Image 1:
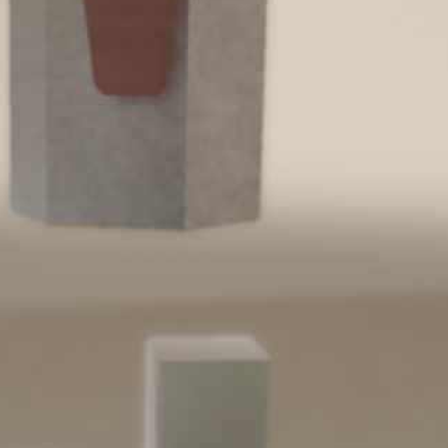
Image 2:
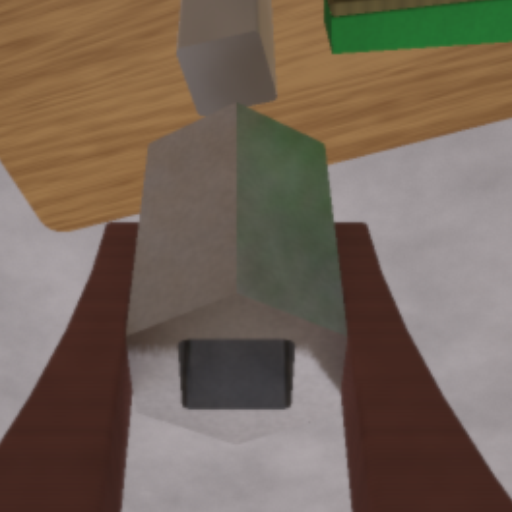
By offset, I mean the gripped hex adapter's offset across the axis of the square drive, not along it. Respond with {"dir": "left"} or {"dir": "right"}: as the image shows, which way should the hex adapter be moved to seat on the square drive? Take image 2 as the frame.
{"dir": "left"}

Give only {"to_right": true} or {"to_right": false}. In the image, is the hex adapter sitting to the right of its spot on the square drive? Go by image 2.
{"to_right": true}

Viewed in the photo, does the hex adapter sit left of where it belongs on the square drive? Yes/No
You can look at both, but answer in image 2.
No

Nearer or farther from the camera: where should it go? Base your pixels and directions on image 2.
nearer

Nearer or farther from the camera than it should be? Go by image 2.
farther

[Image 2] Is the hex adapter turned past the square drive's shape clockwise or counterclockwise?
clockwise
